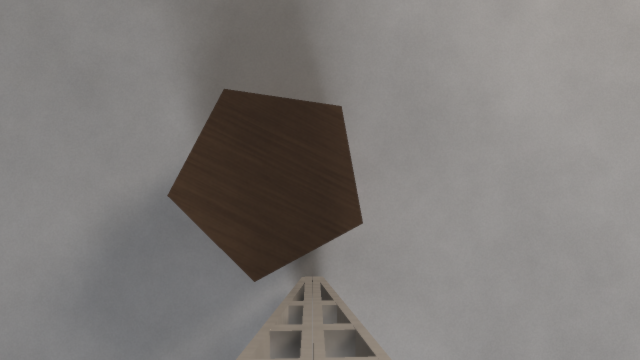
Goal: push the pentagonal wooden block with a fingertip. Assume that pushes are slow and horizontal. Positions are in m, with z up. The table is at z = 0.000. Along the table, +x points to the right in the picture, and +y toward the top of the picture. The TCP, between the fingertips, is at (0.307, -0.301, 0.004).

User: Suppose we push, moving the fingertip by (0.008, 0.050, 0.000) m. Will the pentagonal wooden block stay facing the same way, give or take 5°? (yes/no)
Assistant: no

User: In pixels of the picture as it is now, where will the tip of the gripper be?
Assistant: (332, 174)

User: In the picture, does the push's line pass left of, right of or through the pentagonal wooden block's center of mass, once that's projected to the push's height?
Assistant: Right of it

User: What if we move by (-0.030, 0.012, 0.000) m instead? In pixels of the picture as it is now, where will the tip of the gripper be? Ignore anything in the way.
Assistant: (239, 266)

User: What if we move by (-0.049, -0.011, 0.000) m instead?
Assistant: (190, 326)
